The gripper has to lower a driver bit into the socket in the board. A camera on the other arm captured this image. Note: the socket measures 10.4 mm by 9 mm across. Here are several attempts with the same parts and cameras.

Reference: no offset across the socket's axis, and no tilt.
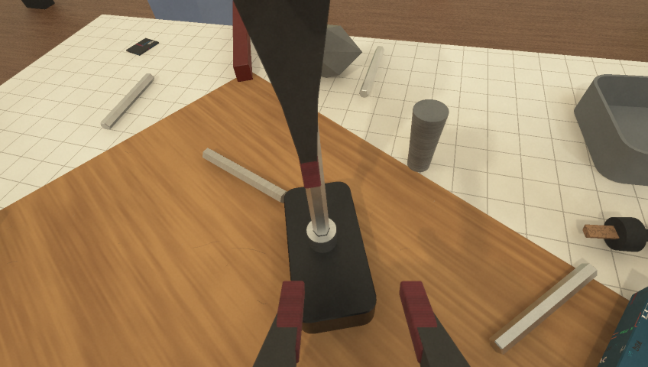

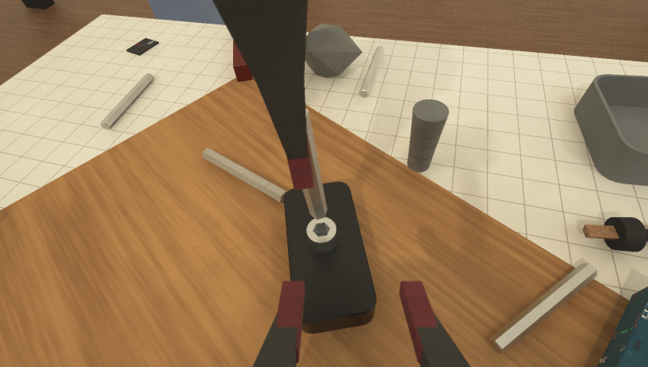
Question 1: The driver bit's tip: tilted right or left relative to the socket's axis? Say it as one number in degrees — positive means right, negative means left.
+2

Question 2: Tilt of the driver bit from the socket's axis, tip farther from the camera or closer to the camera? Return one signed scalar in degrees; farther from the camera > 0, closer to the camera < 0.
+10

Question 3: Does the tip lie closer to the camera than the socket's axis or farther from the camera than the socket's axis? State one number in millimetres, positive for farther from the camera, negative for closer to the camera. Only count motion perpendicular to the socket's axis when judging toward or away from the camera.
0
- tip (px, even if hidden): (318, 212)
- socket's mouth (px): (321, 229)

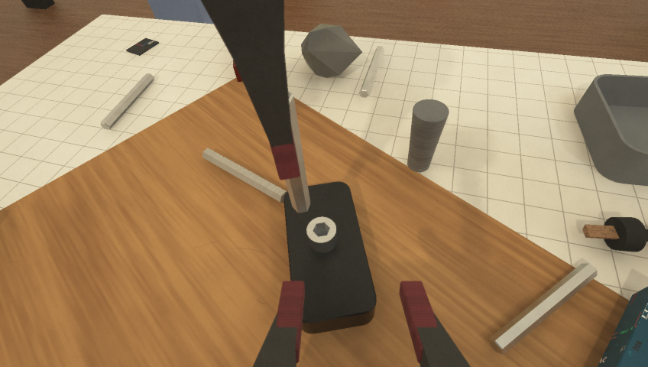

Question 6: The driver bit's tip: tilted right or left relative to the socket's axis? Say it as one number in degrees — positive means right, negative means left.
0

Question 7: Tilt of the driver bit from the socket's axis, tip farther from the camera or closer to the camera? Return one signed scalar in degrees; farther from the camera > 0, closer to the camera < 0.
+11
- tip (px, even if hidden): (301, 205)
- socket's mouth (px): (321, 229)
